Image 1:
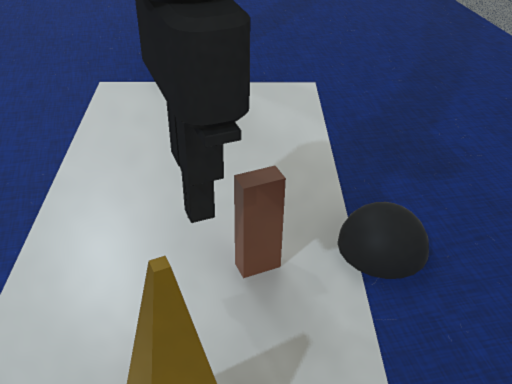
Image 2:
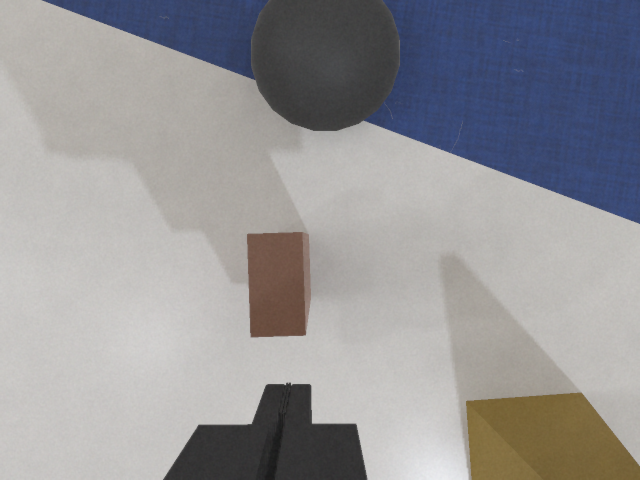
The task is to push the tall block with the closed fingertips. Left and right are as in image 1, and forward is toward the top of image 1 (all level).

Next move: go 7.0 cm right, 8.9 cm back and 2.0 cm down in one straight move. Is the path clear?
Yes
